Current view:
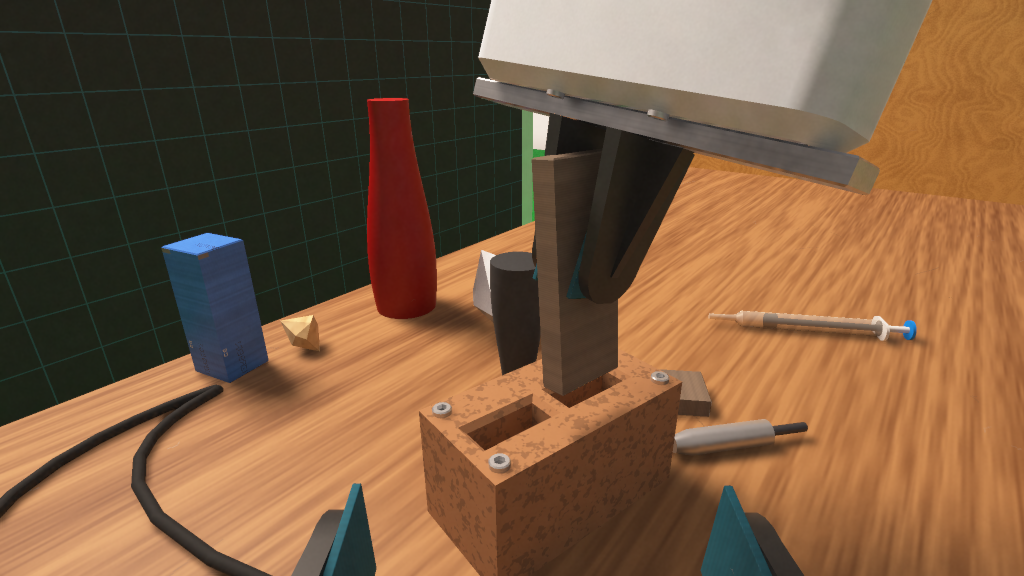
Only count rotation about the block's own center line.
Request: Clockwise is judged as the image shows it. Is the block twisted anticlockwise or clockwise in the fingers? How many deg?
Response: 0 degrees
